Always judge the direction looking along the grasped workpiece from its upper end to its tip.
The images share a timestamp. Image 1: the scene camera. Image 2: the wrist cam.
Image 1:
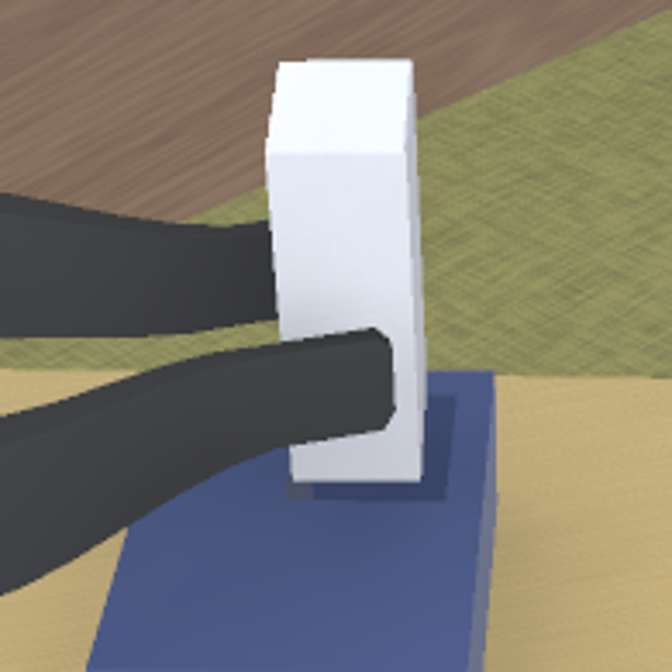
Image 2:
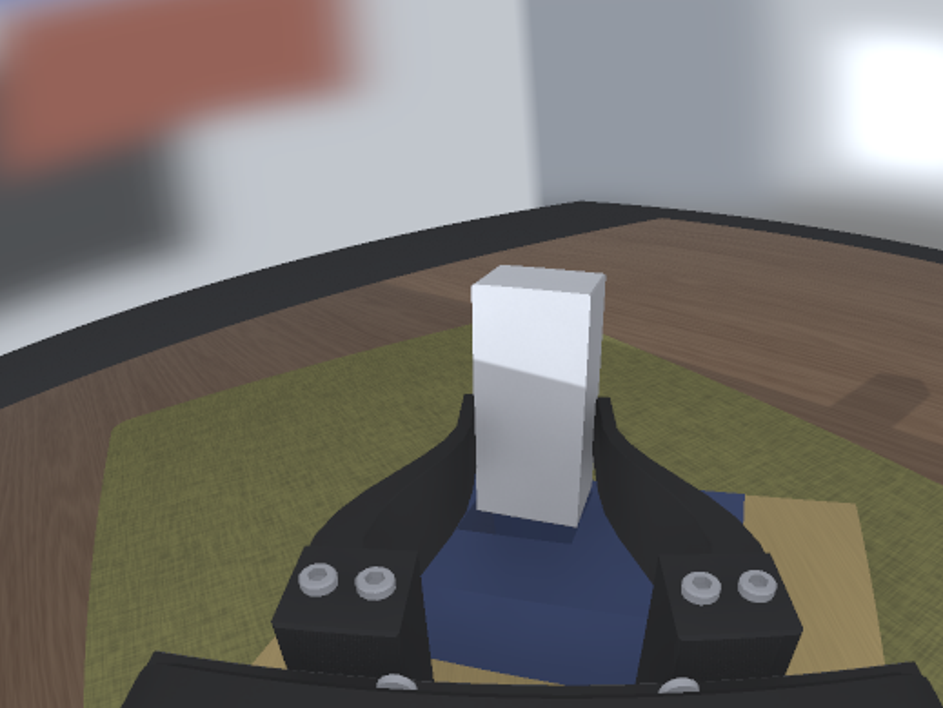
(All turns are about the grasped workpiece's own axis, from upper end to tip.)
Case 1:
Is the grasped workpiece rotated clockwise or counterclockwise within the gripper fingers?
clockwise

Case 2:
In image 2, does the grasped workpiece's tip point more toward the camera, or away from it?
away
